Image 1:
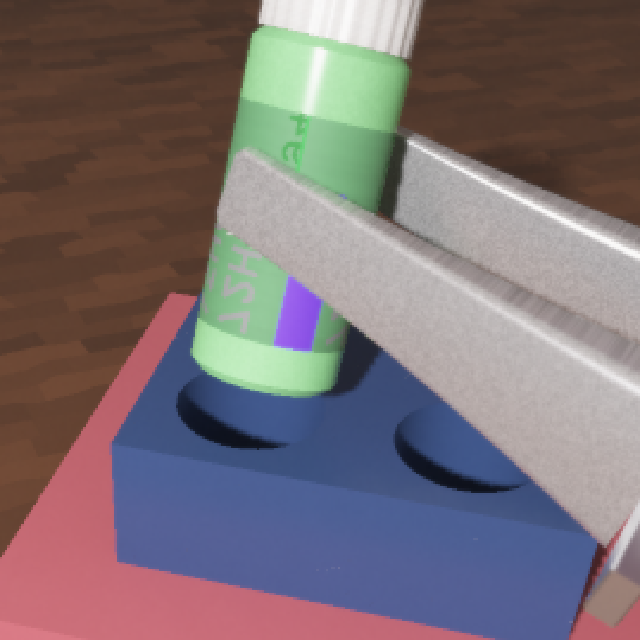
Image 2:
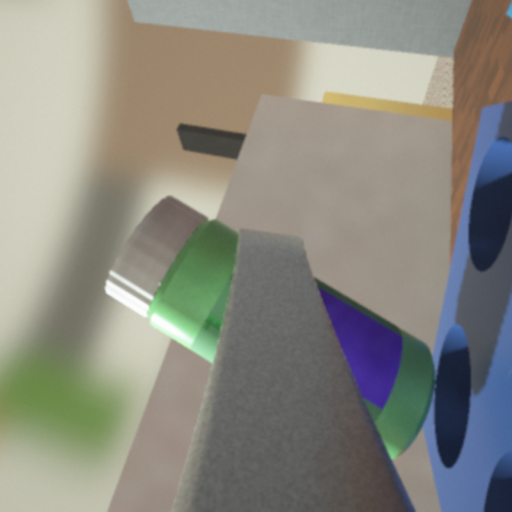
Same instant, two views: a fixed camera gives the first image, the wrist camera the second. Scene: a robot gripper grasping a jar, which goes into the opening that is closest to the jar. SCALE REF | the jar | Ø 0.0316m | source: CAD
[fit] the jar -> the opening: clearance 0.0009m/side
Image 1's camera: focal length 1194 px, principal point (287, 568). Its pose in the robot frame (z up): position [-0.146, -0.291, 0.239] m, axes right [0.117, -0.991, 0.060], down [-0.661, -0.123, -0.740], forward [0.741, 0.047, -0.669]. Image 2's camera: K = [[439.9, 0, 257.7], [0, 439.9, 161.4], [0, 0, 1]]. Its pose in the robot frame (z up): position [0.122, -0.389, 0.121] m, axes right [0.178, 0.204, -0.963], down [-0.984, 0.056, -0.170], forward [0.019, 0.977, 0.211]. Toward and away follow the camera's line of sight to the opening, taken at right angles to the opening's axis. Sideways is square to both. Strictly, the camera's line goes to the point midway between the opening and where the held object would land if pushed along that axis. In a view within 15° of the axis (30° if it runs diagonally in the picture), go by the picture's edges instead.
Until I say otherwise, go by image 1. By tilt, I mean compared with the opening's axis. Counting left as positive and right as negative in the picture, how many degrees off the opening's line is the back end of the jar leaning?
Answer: -9°

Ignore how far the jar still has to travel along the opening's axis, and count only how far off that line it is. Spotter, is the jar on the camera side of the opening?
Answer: Yes

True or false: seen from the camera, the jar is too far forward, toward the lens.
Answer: True

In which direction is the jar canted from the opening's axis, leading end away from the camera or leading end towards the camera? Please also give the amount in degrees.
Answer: 19° towards

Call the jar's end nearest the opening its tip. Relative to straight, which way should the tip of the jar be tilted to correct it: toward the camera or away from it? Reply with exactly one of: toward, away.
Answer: away

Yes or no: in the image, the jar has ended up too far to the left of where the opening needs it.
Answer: No

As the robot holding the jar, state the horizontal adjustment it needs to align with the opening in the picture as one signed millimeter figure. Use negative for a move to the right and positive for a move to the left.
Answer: +2.1 mm
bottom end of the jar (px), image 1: (262, 375)
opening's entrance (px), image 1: (251, 405)
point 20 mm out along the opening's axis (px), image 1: (255, 327)
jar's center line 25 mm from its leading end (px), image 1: (287, 260)
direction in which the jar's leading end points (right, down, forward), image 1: [-0.22, 0.90, 0.38]
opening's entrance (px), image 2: (450, 391)
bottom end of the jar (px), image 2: (403, 402)
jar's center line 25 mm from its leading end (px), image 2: (317, 350)
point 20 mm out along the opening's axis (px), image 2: (370, 370)
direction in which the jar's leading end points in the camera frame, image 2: [0.86, 0.50, -0.09]
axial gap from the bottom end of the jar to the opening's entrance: 11.2 mm
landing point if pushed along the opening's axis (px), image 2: (449, 415)
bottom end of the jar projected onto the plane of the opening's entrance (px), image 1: (259, 418)
